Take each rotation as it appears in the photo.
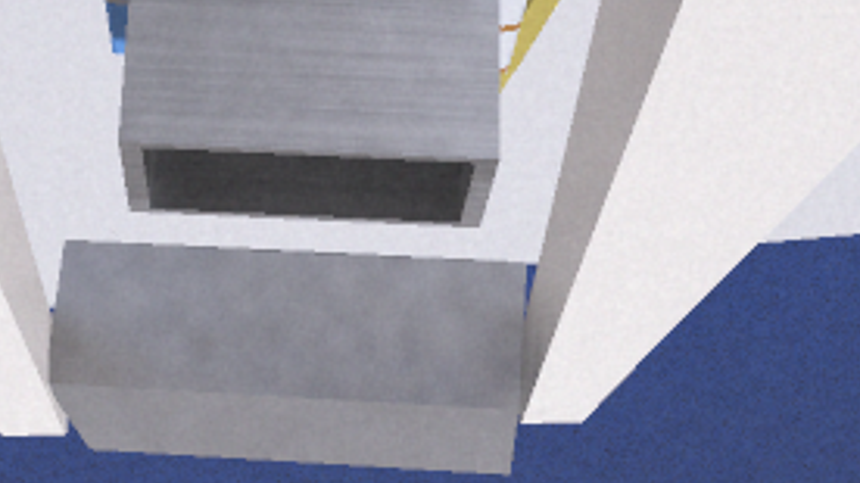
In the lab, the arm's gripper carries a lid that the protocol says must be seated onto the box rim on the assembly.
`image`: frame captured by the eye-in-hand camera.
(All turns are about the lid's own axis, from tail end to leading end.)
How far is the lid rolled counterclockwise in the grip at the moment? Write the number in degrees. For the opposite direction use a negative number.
+4.8
